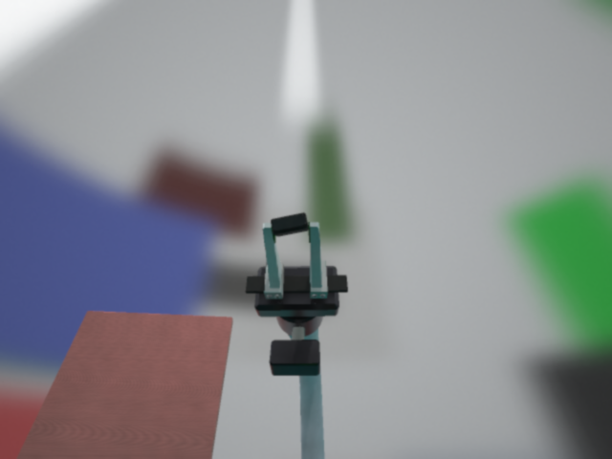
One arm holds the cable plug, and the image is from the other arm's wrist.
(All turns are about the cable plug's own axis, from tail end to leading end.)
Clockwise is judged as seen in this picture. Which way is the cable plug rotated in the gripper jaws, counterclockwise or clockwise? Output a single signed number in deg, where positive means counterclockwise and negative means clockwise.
11

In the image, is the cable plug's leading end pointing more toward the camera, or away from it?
Toward

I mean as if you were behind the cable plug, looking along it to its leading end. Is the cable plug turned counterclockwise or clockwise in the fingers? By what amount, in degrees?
Clockwise, 11°
